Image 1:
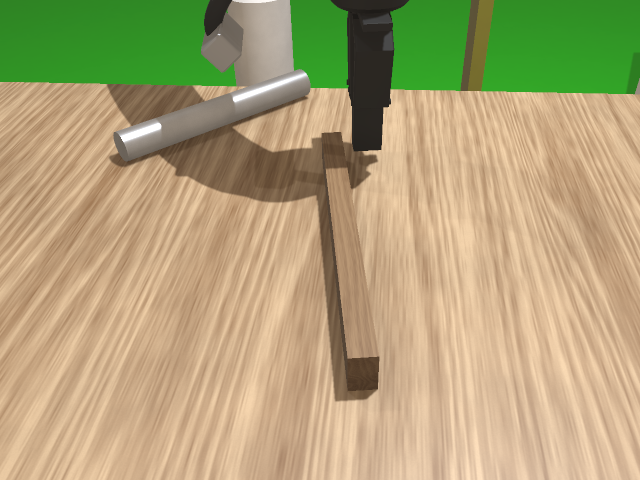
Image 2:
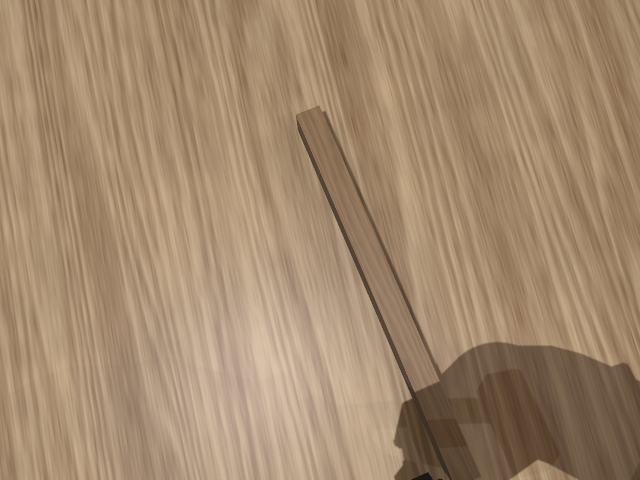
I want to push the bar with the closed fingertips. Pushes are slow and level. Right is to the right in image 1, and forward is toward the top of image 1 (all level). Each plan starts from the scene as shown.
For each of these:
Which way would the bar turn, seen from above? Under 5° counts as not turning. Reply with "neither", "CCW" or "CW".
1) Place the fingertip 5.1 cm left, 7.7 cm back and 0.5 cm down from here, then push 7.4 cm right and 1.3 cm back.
CW
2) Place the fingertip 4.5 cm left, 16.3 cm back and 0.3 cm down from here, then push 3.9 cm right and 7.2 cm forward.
neither
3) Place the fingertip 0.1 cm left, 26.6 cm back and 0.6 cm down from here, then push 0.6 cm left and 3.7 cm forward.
neither
